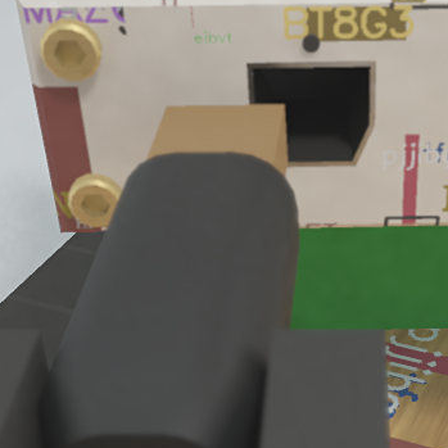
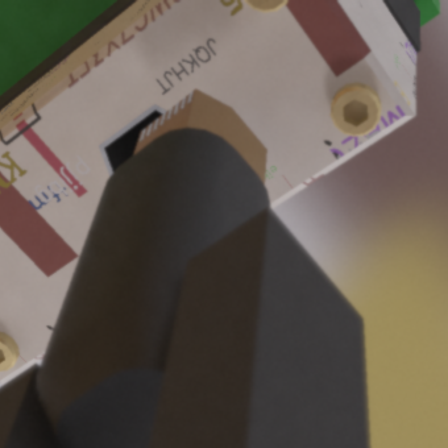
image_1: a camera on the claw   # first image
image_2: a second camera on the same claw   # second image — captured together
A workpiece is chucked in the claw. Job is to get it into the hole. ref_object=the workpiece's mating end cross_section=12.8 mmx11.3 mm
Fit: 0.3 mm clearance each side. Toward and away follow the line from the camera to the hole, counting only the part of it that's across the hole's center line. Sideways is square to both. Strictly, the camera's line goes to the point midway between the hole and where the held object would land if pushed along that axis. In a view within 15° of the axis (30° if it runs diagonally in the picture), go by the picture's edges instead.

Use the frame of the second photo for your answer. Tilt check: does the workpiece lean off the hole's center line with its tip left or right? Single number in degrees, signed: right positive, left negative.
-4.9
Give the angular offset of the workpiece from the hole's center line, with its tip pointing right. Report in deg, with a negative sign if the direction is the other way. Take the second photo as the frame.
-4.9
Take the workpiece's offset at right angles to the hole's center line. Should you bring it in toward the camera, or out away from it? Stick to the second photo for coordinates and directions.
Out away from it
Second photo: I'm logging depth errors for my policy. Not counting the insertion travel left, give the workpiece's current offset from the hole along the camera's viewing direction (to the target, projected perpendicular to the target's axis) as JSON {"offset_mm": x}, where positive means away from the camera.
{"offset_mm": -8.7}
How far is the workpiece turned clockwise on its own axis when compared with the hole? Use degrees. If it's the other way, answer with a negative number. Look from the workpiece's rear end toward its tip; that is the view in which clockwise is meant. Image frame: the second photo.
-1.3
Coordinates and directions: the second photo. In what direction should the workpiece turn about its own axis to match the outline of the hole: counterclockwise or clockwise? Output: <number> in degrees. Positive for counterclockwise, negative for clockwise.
-1.3
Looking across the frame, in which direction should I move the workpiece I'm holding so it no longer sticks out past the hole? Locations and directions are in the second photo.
To the left.
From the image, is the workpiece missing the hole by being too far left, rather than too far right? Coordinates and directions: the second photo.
No
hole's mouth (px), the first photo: x=312, y=115
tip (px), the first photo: x=230, y=153
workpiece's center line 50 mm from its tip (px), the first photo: x=161, y=425
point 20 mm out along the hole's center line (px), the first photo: x=315, y=204
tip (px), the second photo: x=199, y=144
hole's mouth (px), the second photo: x=158, y=163
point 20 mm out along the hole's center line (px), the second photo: x=124, y=231
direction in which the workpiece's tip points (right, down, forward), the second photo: [-0.02, -0.60, 0.80]
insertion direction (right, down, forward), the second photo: [0.07, -0.59, 0.80]
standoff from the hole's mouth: 7.5 mm
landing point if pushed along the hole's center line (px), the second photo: x=208, y=122
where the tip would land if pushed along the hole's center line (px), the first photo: x=232, y=122
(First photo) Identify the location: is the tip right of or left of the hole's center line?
left
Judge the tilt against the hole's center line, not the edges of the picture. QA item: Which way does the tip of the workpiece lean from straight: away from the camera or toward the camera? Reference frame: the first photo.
The tip leans 3.4° away from the camera.
